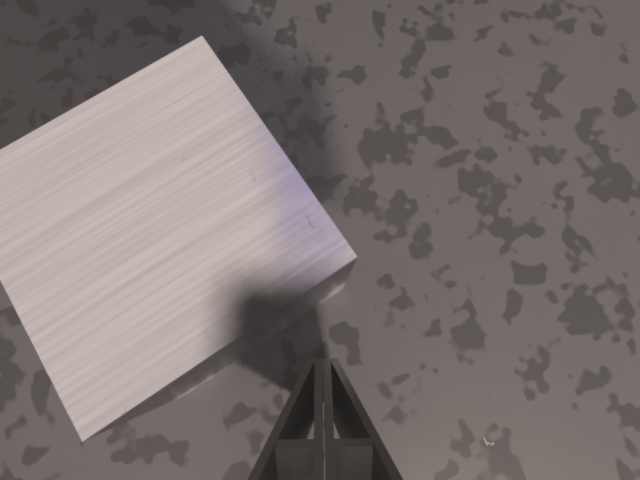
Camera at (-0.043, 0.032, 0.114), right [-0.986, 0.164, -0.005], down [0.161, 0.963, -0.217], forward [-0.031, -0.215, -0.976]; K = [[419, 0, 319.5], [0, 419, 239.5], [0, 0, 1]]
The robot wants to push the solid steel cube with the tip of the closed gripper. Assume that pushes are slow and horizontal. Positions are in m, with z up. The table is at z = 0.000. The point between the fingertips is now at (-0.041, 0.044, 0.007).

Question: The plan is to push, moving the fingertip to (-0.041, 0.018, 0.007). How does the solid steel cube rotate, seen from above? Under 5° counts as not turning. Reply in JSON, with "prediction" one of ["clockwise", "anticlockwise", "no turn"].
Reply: {"prediction": "anticlockwise"}
